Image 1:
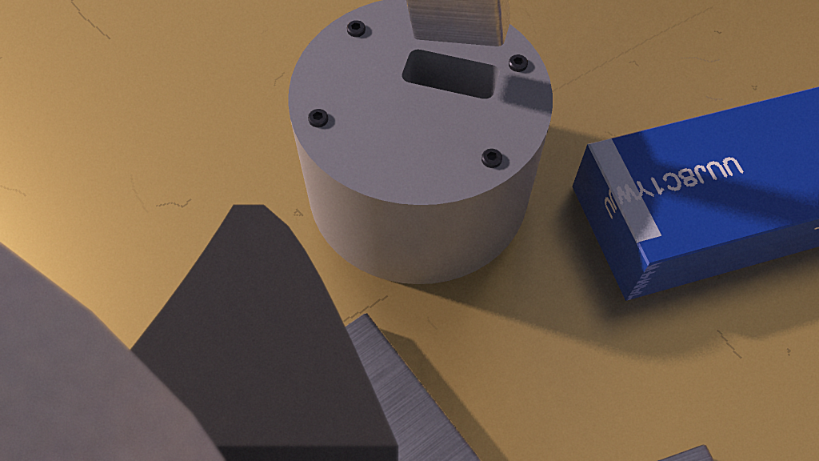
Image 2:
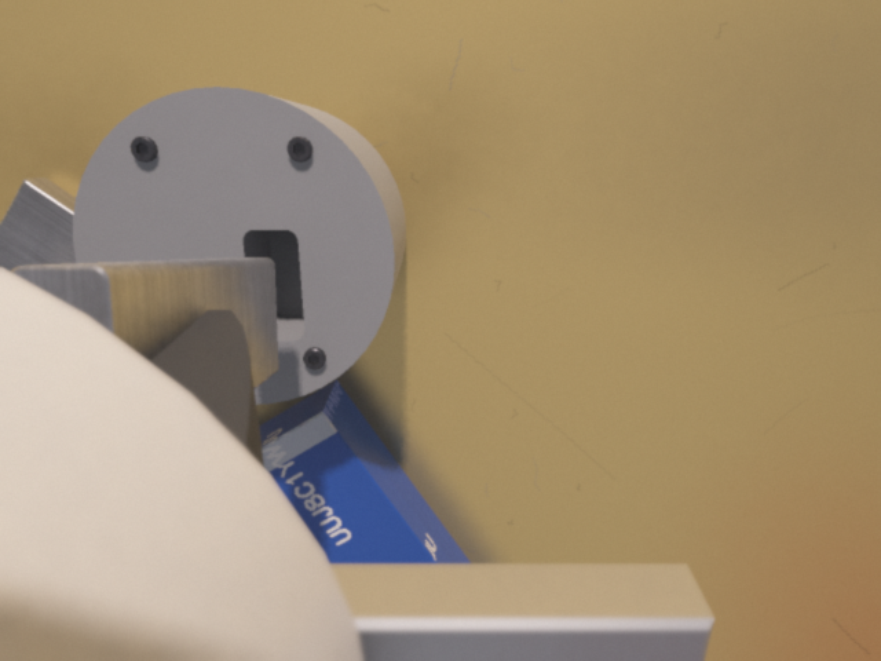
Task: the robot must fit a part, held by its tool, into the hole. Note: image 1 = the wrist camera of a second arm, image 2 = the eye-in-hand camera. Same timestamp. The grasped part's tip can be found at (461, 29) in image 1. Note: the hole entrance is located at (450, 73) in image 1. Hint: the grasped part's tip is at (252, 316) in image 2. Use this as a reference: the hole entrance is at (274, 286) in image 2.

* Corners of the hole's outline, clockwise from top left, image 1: (411, 47), (501, 66), (491, 100), (399, 80)
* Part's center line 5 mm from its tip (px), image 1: (459, 15)
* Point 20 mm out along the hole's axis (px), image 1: (454, 25)
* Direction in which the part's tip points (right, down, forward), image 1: [0.16, 0.52, 0.84]
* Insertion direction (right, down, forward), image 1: [0.00, 0.48, 0.88]
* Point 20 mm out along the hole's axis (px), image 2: (249, 308)
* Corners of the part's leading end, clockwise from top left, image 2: (224, 257), (275, 257), (279, 374), (230, 374)
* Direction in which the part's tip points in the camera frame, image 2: [0.00, -0.14, 0.99]
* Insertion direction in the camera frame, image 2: [0.00, -0.30, 0.95]
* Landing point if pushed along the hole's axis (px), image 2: (275, 295)
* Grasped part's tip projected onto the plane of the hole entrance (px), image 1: (457, 75)
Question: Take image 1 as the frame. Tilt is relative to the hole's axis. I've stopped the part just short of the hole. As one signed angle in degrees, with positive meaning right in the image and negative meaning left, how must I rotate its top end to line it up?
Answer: 9.7°
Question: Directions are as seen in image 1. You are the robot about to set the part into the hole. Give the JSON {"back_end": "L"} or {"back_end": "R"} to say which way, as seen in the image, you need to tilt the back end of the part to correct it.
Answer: {"back_end": "R"}
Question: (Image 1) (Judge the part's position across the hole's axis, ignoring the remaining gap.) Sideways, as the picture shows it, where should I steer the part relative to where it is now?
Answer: Further left
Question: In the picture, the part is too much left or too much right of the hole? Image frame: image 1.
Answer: Too much right
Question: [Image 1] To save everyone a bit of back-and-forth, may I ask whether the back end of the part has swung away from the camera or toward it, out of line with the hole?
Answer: Away
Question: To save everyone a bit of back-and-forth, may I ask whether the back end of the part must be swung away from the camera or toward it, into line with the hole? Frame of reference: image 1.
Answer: Toward
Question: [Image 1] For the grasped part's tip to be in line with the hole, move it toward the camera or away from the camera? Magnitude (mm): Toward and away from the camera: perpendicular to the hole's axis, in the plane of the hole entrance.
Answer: Away, 0.4 mm
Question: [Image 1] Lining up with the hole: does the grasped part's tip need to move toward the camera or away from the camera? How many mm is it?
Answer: Away, 0.4 mm
